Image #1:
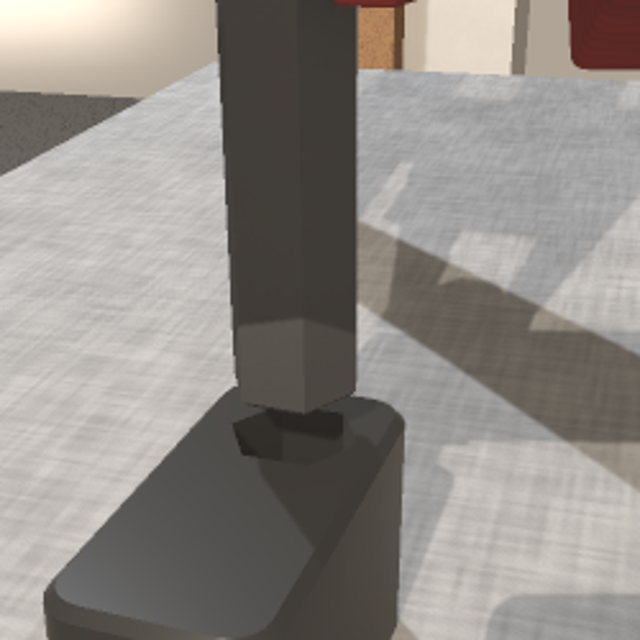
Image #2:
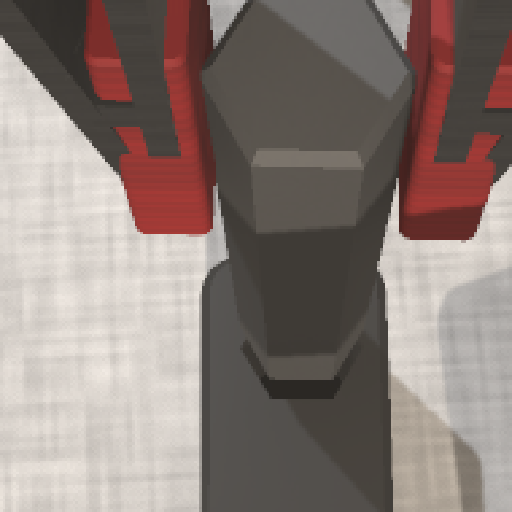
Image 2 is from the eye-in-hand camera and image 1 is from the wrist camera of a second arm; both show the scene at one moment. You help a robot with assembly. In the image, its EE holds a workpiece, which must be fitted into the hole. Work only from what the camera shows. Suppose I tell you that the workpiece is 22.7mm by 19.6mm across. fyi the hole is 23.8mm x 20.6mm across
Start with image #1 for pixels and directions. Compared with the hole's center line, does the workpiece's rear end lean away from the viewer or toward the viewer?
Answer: toward

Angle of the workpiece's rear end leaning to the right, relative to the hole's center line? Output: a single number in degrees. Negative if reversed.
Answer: -1.1
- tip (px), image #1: (294, 387)
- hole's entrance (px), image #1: (294, 433)
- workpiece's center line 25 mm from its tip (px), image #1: (291, 253)
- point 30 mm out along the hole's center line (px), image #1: (293, 273)
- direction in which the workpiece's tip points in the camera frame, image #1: [0.04, 0.89, 0.46]
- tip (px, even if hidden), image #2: (301, 329)
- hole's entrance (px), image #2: (301, 347)
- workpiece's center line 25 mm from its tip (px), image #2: (303, 282)
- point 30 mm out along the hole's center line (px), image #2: (302, 284)
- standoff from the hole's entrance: 9 mm
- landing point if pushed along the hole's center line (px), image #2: (301, 346)
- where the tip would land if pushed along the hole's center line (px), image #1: (294, 433)
